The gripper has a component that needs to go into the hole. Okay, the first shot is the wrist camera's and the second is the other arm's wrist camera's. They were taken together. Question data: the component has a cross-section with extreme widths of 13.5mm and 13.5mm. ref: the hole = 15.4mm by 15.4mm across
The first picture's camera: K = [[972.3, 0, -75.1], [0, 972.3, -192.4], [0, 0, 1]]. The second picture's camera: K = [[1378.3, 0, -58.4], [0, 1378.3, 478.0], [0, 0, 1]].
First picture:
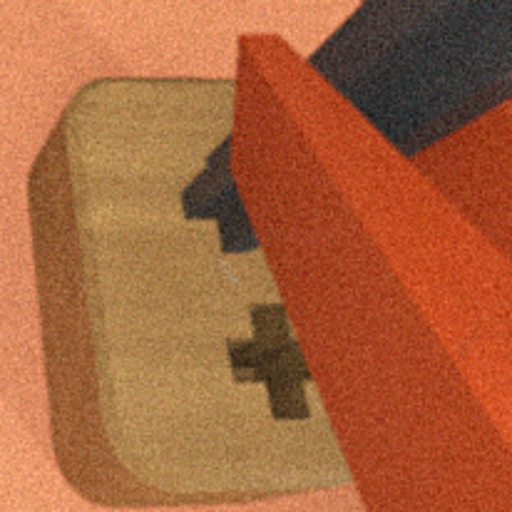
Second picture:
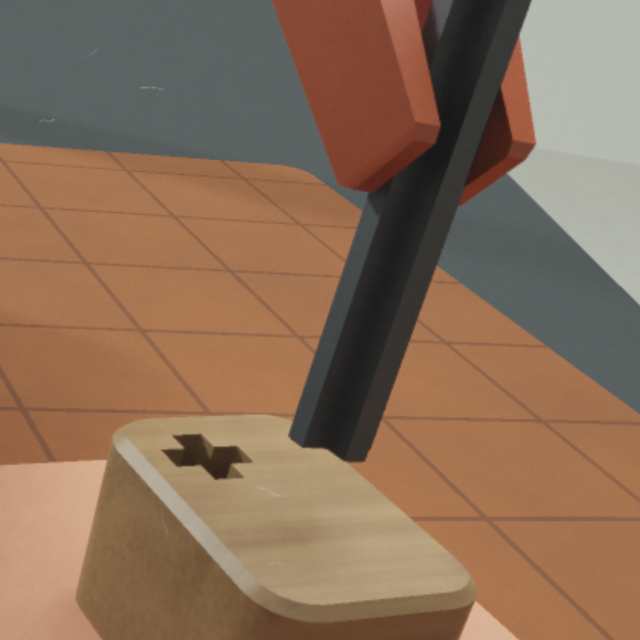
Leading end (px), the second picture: (328, 445)

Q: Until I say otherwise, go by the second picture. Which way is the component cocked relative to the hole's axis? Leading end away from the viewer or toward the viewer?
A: Toward

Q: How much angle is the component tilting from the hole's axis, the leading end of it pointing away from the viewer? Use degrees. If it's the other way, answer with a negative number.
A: -7.7
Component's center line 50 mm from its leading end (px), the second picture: (436, 133)
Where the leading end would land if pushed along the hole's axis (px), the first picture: (198, 228)

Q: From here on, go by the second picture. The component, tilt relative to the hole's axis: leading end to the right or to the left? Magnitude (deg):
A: Left, 1.4°
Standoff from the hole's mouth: 12.2 mm
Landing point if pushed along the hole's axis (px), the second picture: (307, 510)
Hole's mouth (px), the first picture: (278, 359)
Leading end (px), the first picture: (225, 205)
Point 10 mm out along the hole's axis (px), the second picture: (221, 404)
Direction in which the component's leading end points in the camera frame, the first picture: [-0.02, 0.55, 0.83]
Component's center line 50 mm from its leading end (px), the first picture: (350, 107)

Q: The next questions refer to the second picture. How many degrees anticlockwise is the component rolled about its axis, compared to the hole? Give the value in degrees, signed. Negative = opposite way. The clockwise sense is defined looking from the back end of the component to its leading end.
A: 0.0

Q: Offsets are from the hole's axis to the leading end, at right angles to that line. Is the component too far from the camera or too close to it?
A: Too close to the camera, by 9.4 mm.

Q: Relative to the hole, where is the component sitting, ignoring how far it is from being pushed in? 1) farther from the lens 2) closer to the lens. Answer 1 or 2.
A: 2
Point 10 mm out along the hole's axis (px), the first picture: (306, 346)
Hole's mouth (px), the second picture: (207, 456)
